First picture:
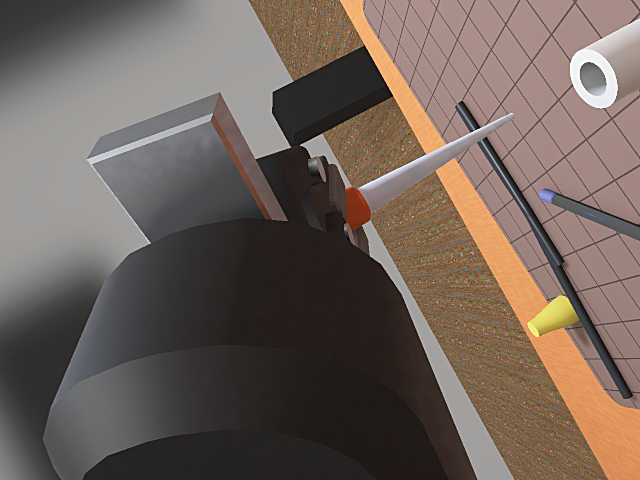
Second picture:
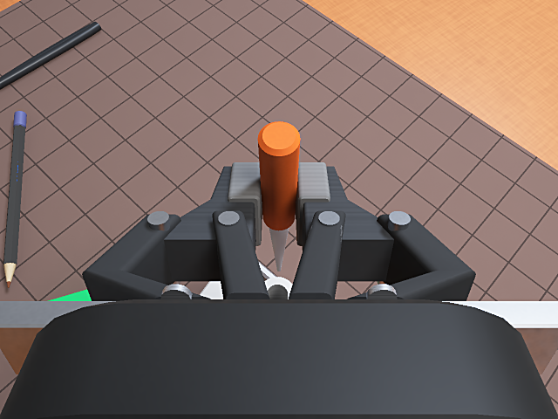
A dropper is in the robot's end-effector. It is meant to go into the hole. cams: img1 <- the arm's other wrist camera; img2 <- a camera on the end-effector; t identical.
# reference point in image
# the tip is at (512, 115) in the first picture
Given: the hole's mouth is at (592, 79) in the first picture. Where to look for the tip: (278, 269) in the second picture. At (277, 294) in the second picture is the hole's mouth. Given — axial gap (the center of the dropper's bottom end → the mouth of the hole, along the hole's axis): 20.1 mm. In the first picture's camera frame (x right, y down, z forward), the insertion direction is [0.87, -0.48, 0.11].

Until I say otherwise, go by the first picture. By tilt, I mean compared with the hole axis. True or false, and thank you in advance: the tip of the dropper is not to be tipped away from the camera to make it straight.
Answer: False

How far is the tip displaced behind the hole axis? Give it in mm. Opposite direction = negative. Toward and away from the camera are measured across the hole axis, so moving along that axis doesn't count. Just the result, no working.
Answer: 2.3

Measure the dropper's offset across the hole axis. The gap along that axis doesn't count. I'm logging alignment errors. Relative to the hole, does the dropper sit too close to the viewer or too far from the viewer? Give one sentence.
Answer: It sits too far from the viewer.

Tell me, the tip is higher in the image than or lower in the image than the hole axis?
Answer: Higher

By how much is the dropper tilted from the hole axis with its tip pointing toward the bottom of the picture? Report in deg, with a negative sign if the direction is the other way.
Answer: -1

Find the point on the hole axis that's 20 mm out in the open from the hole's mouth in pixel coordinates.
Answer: (520, 118)

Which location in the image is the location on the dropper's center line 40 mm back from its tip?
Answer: (365, 200)

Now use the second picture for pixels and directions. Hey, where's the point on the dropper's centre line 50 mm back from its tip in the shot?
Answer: (278, 201)

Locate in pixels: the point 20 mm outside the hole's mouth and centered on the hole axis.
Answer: (279, 277)

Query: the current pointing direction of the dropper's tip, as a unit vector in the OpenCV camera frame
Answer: [0.00, 0.47, 0.89]

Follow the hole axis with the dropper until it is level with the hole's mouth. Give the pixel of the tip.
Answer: (277, 288)

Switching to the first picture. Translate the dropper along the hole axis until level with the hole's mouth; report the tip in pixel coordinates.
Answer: (583, 76)
